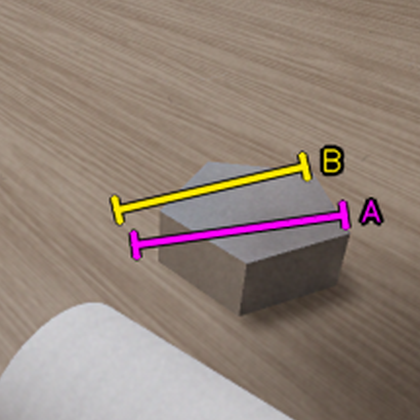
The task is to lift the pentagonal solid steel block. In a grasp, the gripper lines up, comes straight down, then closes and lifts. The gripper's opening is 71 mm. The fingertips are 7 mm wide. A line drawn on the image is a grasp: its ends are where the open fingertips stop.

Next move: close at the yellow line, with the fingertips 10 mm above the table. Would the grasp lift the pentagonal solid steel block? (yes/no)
no
